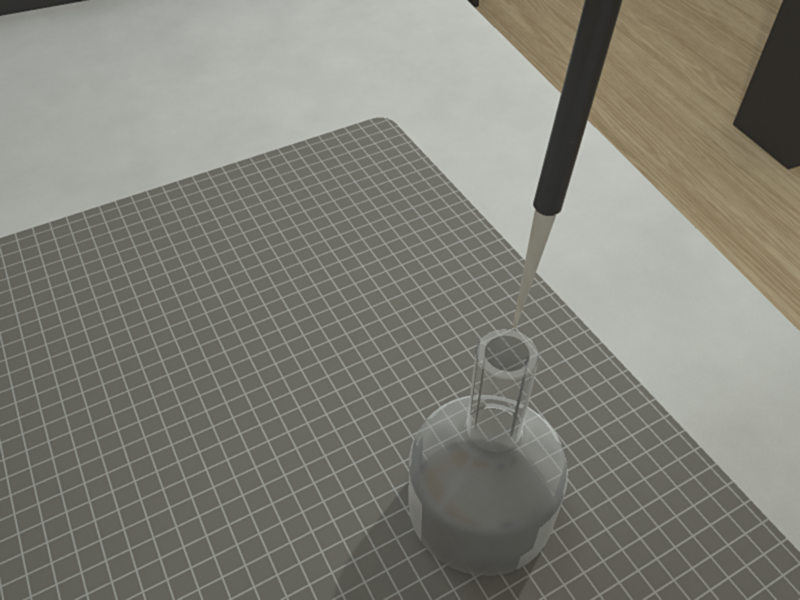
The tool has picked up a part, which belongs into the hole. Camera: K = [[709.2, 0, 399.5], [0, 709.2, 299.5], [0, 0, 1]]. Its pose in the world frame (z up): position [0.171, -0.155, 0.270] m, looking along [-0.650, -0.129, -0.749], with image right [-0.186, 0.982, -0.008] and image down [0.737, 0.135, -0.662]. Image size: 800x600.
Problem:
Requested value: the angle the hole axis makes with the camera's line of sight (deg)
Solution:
38
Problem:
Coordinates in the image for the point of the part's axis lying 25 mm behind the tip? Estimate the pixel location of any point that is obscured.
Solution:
(532, 259)
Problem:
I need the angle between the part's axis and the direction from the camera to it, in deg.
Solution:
47
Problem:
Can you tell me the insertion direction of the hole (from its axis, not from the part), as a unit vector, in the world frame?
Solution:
[0.00, 0.00, -1.00]
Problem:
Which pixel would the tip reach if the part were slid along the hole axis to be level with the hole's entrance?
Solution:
(509, 351)
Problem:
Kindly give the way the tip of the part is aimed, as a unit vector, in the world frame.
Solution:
[0.12, -0.07, -0.99]
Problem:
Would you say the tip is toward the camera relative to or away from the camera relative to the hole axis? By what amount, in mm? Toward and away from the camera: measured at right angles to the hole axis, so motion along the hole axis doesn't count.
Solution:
1 mm away
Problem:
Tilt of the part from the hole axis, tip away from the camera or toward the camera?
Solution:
Toward
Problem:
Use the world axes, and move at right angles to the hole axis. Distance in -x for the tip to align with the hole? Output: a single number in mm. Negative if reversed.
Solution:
-1
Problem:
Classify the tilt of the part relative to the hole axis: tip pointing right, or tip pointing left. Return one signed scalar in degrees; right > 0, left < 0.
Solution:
-4
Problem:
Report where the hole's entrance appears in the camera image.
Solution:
(507, 353)
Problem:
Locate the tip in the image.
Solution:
(514, 326)
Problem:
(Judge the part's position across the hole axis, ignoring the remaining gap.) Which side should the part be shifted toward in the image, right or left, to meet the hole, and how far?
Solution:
Left, 1 mm
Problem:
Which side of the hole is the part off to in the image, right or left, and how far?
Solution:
Right, 1 mm
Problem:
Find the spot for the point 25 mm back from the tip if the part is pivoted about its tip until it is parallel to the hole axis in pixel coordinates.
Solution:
(525, 266)
